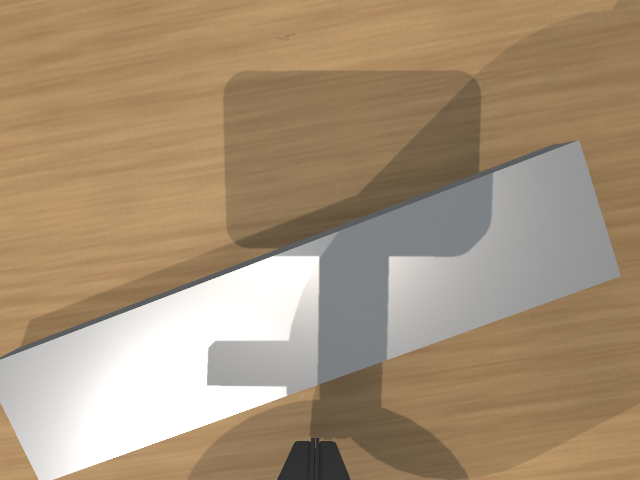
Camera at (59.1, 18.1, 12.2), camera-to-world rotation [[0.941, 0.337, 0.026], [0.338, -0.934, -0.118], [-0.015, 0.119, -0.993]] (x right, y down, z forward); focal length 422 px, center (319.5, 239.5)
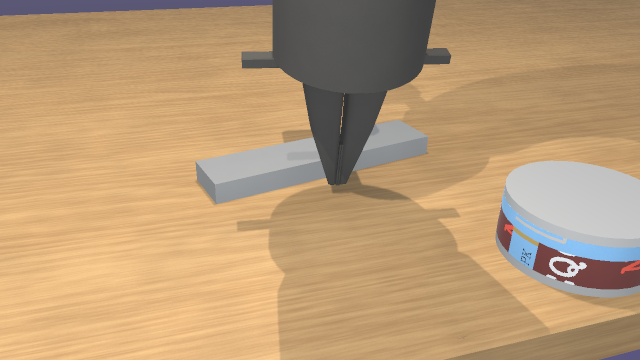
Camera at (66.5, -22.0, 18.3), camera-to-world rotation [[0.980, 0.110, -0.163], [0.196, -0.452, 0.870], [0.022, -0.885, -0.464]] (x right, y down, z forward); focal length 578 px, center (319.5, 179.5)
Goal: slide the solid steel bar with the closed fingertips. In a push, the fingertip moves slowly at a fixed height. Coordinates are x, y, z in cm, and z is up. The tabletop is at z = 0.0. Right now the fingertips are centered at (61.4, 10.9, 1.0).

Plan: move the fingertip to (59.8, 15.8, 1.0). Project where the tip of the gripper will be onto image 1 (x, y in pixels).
(321, 277)

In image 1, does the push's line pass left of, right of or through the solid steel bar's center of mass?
Right of it

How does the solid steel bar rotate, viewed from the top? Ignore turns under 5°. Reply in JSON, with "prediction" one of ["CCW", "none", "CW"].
{"prediction": "CCW"}

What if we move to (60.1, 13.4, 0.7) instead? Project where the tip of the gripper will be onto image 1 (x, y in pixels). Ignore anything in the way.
(302, 357)

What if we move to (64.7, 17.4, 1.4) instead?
(521, 289)
